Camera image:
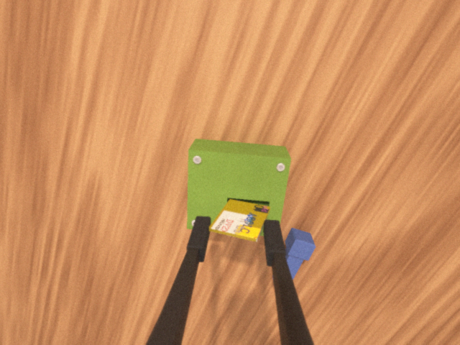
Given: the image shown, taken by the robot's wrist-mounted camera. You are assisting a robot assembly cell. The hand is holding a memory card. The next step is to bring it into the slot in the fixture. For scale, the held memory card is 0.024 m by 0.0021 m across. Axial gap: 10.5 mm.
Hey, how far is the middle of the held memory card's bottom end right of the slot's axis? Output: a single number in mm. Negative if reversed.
0.8

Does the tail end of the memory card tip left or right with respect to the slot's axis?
left

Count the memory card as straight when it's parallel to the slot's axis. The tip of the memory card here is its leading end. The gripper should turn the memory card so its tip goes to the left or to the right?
So the tip goes to the left.

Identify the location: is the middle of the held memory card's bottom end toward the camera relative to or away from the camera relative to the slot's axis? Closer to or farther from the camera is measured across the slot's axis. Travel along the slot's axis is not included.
toward

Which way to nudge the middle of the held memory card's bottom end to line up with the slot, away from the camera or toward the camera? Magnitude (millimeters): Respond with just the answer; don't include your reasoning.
away, 4.6 mm

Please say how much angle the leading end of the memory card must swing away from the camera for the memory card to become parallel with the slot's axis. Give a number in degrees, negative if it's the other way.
-1

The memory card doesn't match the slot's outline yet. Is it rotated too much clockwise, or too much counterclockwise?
It's rotated too much counterclockwise.

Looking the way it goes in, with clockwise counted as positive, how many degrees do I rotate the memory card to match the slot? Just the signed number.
+3

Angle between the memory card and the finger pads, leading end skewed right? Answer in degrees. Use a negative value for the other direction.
16

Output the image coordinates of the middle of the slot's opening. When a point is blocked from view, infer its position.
(248, 202)

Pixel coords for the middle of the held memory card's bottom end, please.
(249, 204)

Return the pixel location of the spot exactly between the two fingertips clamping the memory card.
(237, 224)

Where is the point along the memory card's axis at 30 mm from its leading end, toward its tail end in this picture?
(233, 232)

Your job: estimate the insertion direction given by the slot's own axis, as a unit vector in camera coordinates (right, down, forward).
[0.05, -0.38, 0.93]

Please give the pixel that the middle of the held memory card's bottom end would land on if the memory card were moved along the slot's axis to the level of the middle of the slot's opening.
(249, 196)
